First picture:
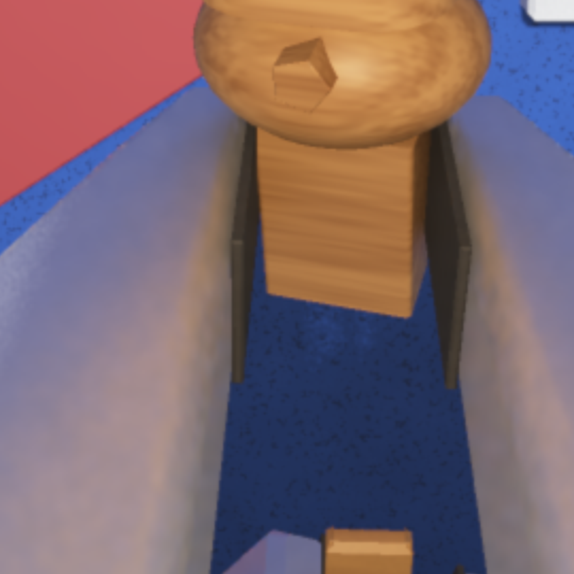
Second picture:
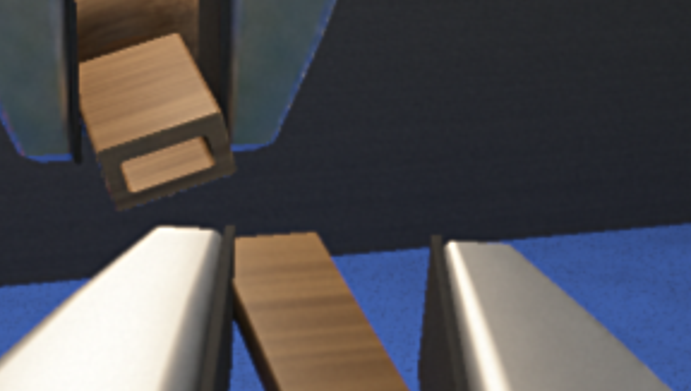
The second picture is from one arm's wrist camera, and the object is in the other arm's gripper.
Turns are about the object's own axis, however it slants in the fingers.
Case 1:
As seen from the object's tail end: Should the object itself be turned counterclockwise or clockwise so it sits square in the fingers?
counterclockwise
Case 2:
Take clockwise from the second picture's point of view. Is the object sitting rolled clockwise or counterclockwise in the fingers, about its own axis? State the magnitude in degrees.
counterclockwise, 15°
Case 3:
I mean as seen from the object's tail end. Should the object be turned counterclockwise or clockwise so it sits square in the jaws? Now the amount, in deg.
counterclockwise, 15°
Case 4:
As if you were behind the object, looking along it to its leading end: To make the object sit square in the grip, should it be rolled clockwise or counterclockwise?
counterclockwise
